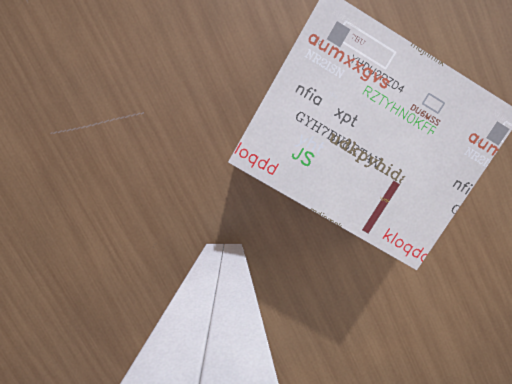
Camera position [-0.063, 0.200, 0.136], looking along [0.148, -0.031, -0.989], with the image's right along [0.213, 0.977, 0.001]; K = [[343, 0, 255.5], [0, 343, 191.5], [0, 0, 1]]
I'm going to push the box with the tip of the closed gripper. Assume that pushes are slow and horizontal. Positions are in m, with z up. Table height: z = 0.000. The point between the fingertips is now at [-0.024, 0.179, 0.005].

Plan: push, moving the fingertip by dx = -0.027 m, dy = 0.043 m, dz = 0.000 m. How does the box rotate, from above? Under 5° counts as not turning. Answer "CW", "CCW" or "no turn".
no turn

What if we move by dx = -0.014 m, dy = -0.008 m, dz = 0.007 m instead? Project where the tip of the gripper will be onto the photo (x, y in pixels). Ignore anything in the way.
[193, 224]

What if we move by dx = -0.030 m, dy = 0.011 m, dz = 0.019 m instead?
[230, 175]
